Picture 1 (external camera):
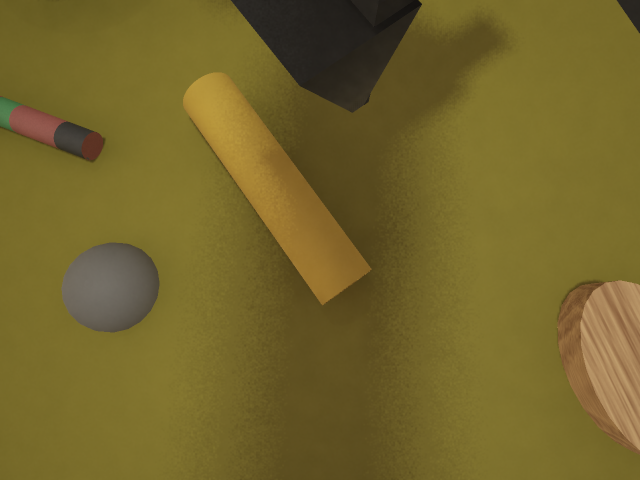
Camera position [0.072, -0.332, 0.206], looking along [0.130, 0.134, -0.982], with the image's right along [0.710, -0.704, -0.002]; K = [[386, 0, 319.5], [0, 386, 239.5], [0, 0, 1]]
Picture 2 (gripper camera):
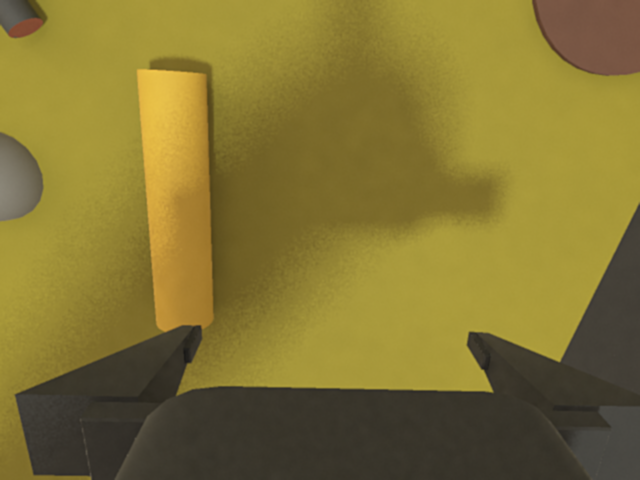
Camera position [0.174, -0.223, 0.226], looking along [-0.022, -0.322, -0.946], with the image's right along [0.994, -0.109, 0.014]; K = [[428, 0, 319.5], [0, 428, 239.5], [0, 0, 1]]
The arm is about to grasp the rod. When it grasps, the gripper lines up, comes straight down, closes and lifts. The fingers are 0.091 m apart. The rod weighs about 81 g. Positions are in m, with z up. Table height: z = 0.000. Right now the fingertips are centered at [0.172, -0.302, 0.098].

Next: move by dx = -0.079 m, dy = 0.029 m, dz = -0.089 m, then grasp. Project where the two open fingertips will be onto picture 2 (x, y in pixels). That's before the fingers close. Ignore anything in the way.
[83, 208] and [259, 213]

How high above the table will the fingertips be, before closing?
0.009 m

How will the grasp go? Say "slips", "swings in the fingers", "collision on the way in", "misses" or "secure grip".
secure grip
